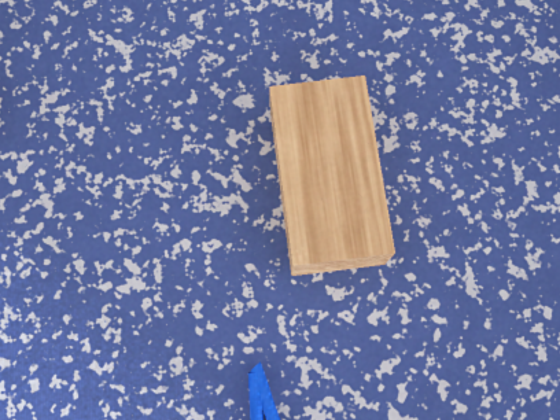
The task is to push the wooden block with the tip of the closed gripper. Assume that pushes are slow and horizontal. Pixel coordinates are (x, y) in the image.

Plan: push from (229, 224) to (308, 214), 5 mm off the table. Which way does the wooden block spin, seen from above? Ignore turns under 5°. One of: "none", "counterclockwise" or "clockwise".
counterclockwise
